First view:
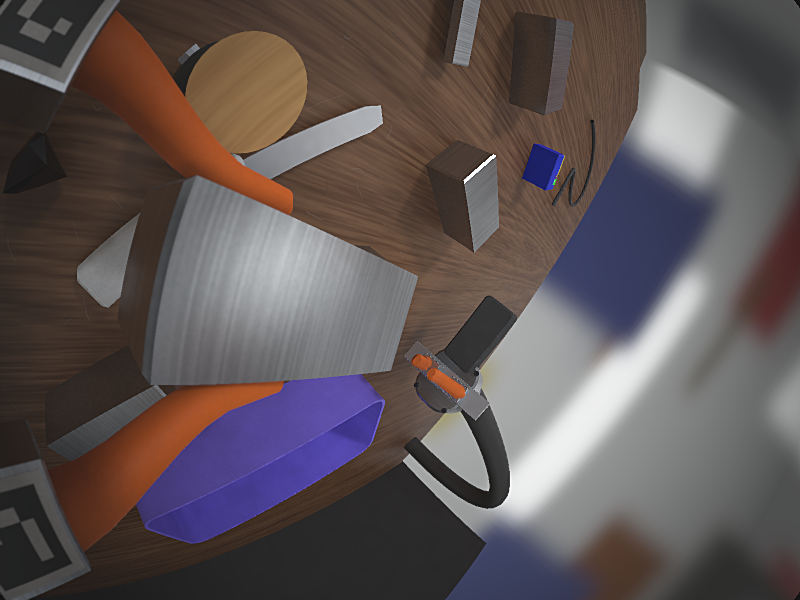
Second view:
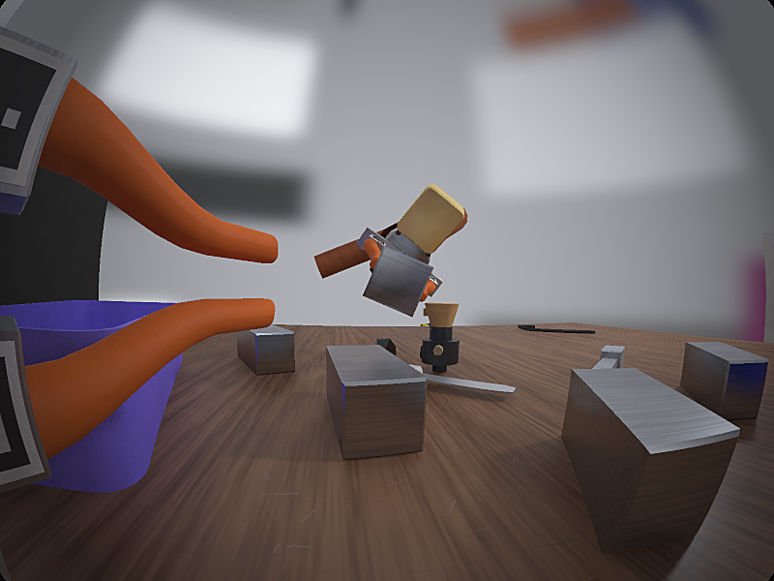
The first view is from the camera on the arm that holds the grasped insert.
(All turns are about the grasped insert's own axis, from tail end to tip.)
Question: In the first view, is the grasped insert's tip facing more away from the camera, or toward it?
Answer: Away
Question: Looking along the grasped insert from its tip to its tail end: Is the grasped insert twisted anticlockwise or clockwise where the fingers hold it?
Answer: Anticlockwise
